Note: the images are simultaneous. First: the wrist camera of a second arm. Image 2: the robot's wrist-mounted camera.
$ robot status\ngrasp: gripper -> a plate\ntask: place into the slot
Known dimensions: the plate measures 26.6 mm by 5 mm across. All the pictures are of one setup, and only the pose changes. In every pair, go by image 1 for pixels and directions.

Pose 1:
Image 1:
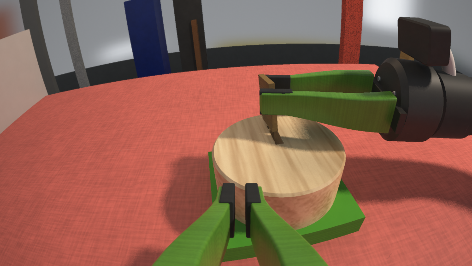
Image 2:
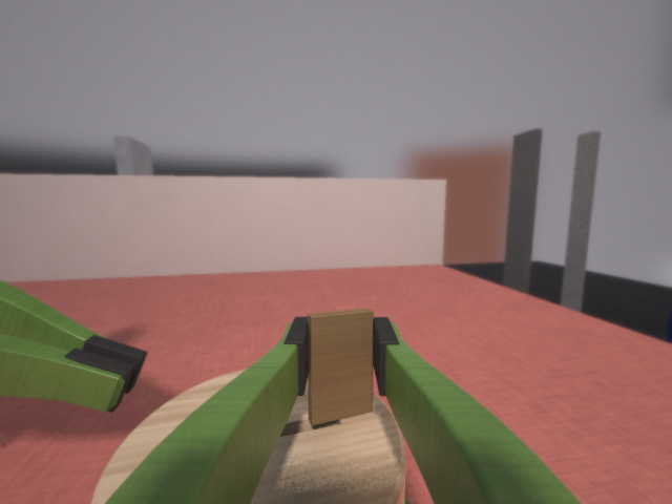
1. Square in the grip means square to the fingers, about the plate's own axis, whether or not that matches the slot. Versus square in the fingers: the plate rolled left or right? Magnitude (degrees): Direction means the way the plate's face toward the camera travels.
Right, 22°
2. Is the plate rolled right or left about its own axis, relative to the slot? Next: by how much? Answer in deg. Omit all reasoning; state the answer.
Right, 5°
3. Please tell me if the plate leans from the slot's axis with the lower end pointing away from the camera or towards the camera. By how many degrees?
0°
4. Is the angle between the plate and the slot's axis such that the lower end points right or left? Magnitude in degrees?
Right, 4°
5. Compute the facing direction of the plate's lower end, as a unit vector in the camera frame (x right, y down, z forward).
[0.14, 0.84, 0.52]

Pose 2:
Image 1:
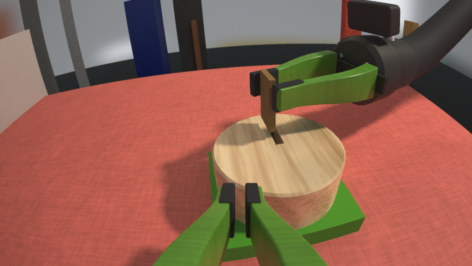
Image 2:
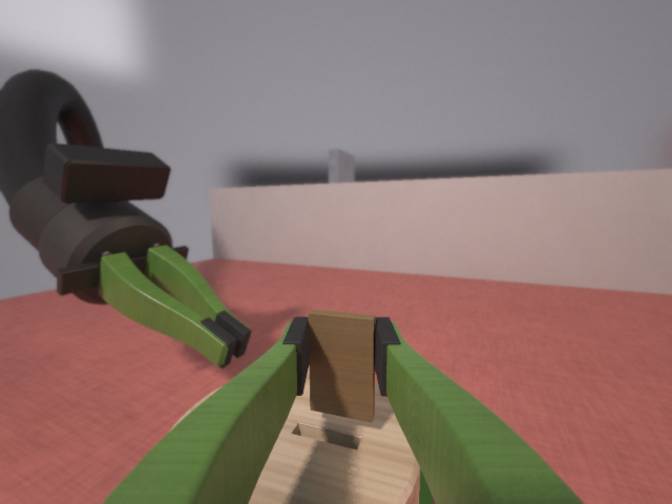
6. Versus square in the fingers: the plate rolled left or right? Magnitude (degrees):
Left, 16°
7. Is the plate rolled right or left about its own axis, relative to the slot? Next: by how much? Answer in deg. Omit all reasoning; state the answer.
Right, 1°
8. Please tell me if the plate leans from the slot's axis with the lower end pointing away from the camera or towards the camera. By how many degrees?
0°
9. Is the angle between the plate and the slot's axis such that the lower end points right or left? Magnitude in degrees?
0°
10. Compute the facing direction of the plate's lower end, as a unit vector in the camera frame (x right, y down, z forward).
[0.07, 0.84, 0.54]

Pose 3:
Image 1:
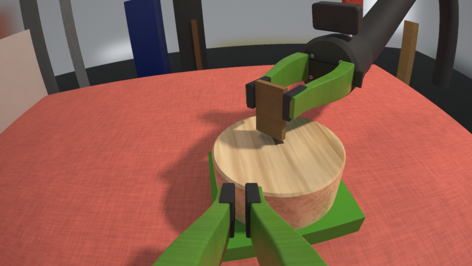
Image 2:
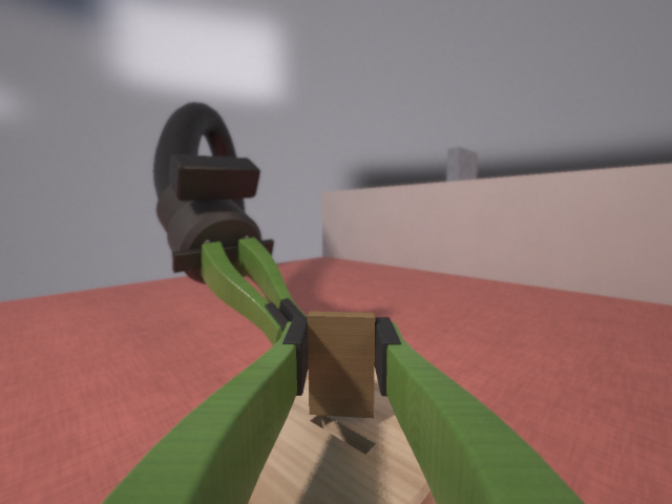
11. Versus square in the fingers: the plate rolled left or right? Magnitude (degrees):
Left, 4°
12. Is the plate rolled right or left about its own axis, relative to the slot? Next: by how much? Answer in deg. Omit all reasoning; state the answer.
Right, 35°
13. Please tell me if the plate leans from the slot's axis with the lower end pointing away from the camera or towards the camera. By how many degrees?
Towards, 1°
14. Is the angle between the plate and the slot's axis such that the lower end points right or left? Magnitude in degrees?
0°
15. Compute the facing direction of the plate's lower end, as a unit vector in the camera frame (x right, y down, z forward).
[0.06, 0.85, 0.53]

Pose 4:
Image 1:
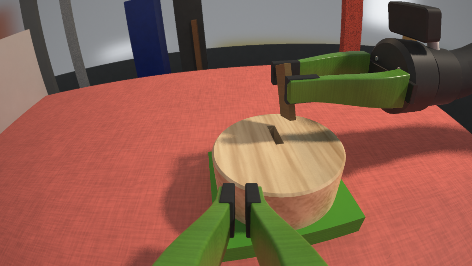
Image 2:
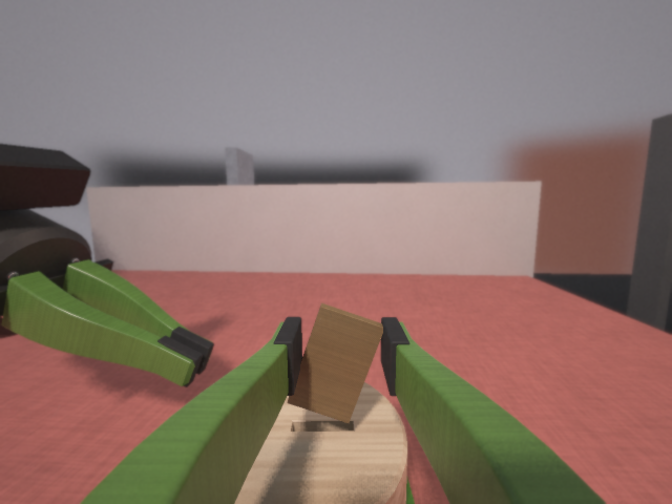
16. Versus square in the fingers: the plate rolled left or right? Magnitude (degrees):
0°
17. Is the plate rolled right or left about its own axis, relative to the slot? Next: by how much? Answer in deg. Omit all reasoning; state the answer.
Left, 1°
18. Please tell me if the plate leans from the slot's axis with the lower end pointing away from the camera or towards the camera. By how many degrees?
Towards, 18°
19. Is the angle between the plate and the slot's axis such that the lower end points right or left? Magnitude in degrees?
Right, 7°
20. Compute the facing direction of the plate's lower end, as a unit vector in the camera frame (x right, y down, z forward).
[0.13, 0.97, 0.23]

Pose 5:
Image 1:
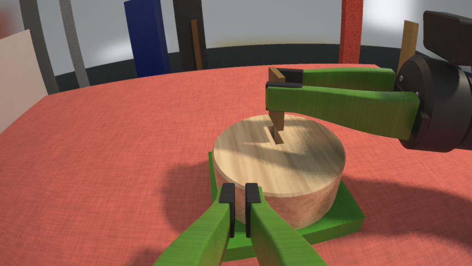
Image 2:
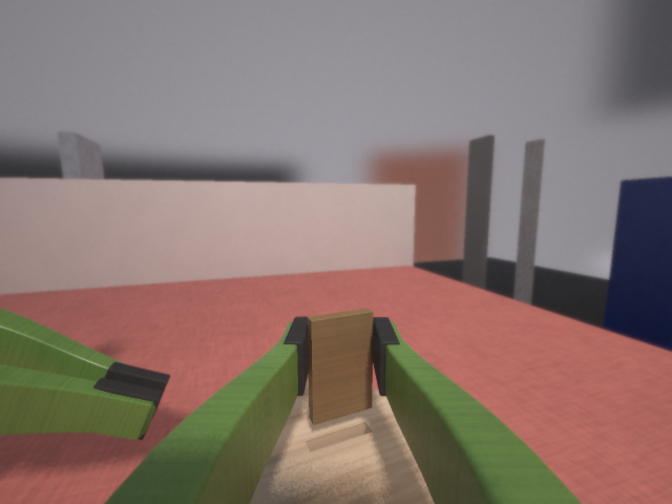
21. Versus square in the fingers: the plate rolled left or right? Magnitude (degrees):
Right, 24°
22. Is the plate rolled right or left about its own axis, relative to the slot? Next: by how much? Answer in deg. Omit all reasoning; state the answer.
0°
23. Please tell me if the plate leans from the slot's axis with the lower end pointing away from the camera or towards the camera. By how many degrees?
0°
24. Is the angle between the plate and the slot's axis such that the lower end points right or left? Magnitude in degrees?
0°
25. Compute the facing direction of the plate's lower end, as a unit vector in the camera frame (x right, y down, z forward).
[0.07, 0.84, 0.53]
